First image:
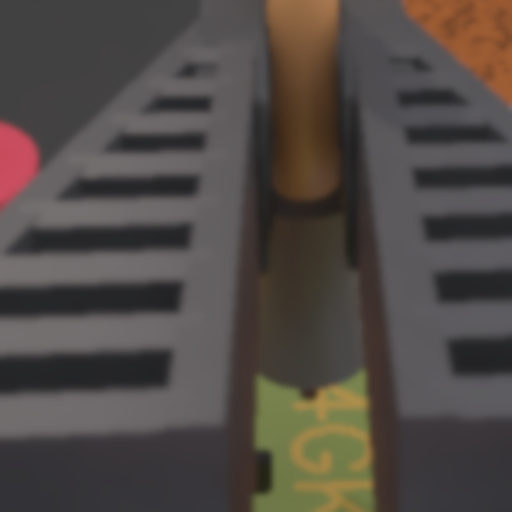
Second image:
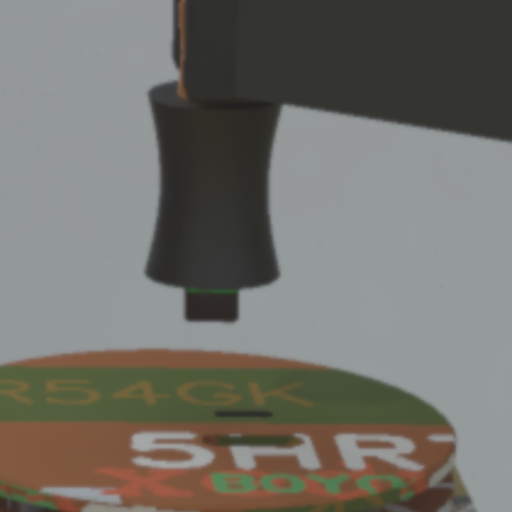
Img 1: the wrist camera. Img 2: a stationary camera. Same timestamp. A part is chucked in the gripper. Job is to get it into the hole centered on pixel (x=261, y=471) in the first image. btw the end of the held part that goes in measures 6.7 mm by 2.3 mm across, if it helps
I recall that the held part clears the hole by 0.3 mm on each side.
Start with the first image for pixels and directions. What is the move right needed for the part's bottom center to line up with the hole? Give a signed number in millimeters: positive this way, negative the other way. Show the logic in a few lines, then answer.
Bottom at (311, 381), hole at (261, 471)
Gap along the axis ≈ 10.3 mm
Pushed straight in, it lands at (311, 446)
Its miss has a component of 50.1 px right
Scale that way ≈ 8.29 px/mm
Offset = 50.1 / 8.29 = 6.0 mm
Final answer: -6.0
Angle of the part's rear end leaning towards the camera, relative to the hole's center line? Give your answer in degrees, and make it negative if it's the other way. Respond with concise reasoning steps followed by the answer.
If it were straight, the part would be seen about 48° from end-on
It's seen about 49° from end-on
Its rear end leans 49 - 48 = 1° away from the camera, so its bottom points towards the camera
Final answer: -1
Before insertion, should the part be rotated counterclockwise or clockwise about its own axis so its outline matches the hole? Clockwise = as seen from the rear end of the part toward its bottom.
counterclockwise
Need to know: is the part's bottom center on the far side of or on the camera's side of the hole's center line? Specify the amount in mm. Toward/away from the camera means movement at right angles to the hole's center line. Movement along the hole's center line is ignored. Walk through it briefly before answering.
The first image: bottom at (311, 381), hole at (261, 471)
The second image: bottom at (211, 319), hole at (243, 414)
Let g be the gap along the axis, d the offset away from the first image's camera, and s the offset to the right in the first image
s ≈ 6.0 mm
In the first image it looks 9.8 mm out along the axis: 0.7 g + 0.71 d - 0.02 s = 9.8
In the second image it looks 11.5 mm out along the axis: 0.96 g - 0.04 d + 0.29 s = 11.5
Solving: g = 10.3 mm, d = 3.8 mm
Final answer: 3.8 mm to the far side
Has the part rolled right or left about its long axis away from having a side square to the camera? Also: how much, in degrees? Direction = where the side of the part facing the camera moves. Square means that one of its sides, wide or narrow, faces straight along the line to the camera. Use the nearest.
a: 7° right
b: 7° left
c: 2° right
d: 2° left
b
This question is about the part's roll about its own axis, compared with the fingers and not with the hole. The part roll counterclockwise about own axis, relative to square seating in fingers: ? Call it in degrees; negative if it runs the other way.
-7
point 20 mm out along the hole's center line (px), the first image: (258, 339)
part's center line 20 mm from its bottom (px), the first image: (308, 241)
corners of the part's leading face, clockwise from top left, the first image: (305, 362), (323, 363), (317, 401), (298, 400)
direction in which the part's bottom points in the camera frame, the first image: [0.00, 0.91, 0.42]
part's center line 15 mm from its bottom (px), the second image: (213, 202)
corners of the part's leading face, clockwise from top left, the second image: (184, 316), (238, 317), (238, 322), (183, 321)
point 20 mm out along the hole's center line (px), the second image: (250, 256)
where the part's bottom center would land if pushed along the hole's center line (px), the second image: (207, 399)
